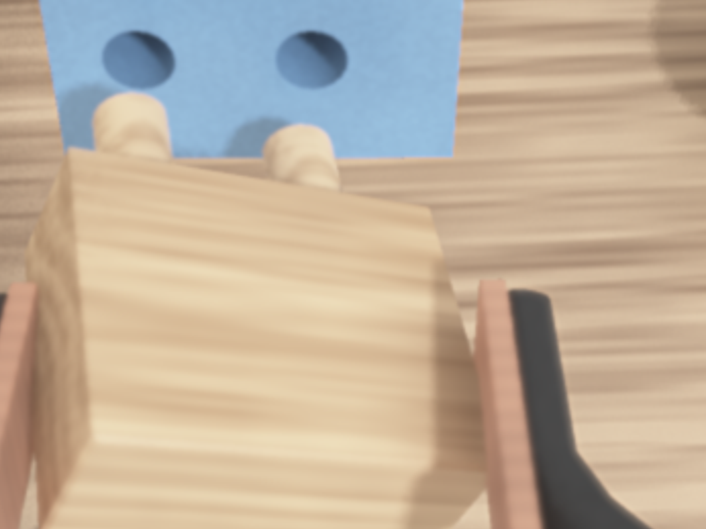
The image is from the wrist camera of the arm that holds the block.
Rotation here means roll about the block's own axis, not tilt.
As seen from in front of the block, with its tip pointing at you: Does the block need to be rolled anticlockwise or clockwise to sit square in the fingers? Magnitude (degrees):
Clockwise, 24°
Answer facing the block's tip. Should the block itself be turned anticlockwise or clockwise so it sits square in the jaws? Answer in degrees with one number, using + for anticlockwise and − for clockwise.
-24
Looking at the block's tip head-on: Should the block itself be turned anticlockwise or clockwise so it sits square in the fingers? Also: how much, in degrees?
Clockwise, 24°
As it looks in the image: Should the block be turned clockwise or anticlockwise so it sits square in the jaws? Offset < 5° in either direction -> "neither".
Anticlockwise
